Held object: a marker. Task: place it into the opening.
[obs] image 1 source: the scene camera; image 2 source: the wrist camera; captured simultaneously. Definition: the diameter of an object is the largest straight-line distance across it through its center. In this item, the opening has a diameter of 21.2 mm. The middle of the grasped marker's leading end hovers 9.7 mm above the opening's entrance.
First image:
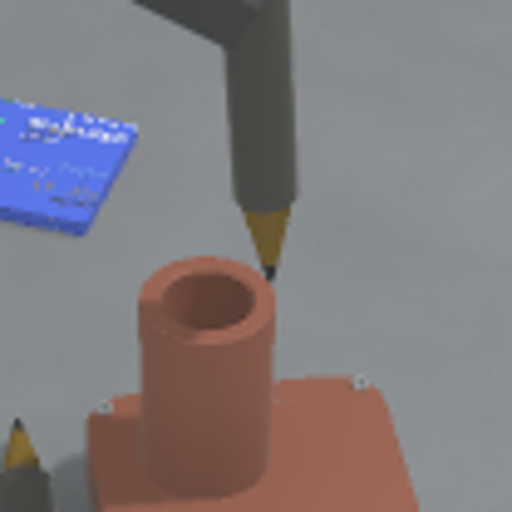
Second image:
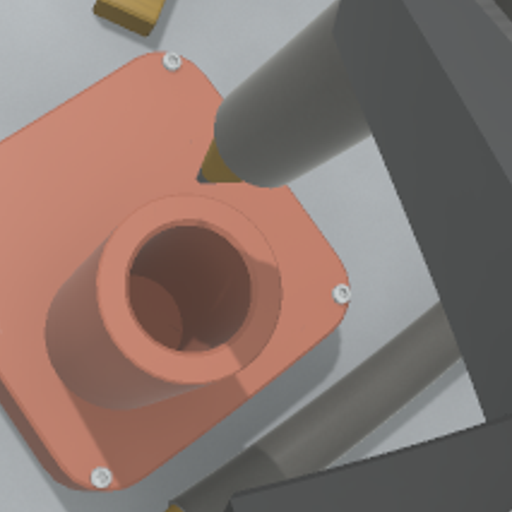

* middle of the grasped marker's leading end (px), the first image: (270, 281)
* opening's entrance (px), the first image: (207, 298)
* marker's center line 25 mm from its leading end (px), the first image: (265, 192)
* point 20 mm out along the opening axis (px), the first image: (208, 228)
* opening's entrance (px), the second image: (192, 287)
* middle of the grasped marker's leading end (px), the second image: (200, 178)
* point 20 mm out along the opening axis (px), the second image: (234, 259)
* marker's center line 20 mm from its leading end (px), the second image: (250, 144)
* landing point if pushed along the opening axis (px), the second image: (182, 196)
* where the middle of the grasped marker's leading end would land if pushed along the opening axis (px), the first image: (269, 314)
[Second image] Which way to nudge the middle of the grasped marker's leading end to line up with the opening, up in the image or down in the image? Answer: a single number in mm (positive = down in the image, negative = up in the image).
15
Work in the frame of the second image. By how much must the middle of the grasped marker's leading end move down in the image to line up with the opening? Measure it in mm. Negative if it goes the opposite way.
15
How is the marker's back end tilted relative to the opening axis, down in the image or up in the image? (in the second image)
down
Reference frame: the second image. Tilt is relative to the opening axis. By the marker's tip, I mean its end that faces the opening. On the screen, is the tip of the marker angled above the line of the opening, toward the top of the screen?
Yes
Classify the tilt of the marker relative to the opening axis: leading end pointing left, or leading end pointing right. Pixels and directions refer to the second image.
left
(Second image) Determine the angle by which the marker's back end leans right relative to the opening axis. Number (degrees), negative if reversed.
2
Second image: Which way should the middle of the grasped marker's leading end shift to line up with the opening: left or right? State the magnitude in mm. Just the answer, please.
0 mm
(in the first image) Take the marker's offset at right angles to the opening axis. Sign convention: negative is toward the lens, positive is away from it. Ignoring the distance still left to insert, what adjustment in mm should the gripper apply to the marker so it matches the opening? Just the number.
5
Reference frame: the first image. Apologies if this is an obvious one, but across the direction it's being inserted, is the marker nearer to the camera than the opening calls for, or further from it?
nearer
